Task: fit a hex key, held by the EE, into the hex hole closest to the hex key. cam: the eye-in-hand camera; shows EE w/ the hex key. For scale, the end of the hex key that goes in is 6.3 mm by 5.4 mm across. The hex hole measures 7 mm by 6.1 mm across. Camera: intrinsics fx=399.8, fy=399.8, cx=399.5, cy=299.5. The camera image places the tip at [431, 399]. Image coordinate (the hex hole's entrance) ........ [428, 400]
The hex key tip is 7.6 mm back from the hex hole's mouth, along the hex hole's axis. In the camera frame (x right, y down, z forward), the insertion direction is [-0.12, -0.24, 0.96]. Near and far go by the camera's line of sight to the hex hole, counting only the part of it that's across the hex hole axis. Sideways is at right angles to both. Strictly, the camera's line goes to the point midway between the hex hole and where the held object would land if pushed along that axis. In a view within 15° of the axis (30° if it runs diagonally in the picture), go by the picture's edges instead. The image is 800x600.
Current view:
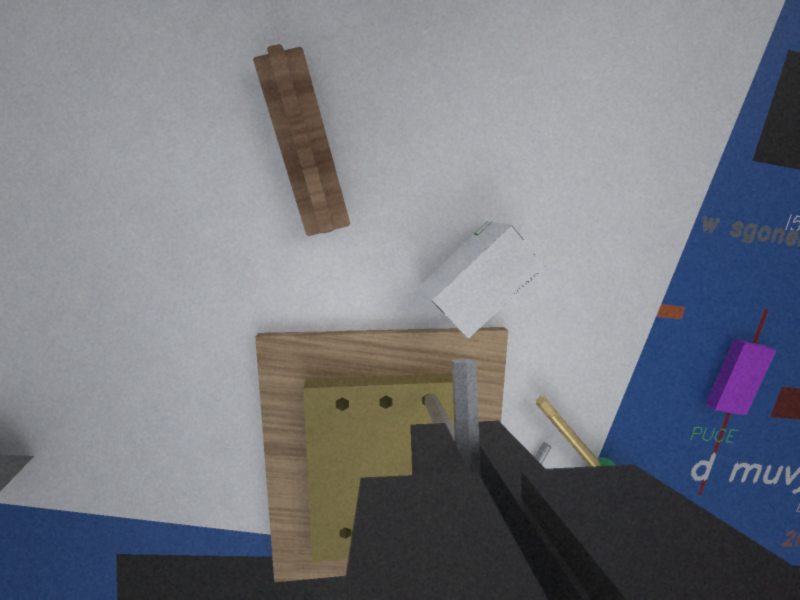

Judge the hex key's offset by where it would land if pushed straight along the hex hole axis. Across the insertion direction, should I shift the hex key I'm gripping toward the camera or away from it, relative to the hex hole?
I should shift it away from the camera.
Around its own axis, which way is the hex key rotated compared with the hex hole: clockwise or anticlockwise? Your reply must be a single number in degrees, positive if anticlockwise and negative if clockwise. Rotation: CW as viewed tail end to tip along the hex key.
2
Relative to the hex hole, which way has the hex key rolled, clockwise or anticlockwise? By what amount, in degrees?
anticlockwise, 2 degrees
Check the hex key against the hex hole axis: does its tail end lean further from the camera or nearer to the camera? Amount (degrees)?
nearer, 16 degrees
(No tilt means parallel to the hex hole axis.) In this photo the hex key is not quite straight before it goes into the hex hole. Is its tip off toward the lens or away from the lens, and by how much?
Away from the lens, 16°
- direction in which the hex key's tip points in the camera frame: [-0.03, 0.01, 1.00]
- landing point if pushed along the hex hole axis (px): [427, 391]
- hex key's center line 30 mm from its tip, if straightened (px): [446, 438]
